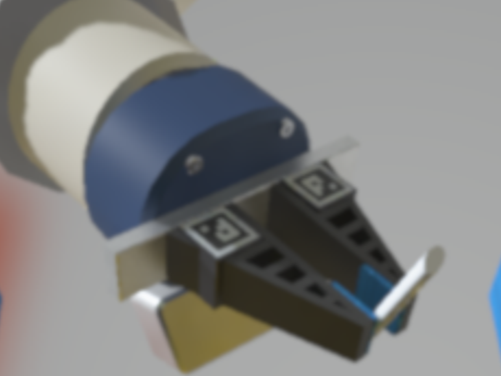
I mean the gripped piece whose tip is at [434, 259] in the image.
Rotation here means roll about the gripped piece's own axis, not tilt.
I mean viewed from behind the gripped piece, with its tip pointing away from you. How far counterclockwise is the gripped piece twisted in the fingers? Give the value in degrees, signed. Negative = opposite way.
-18
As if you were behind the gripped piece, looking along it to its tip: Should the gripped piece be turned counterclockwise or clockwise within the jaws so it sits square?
counterclockwise
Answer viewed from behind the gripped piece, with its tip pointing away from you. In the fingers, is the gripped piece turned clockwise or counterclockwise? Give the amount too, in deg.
18 degrees clockwise
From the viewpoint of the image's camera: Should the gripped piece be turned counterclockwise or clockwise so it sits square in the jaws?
clockwise
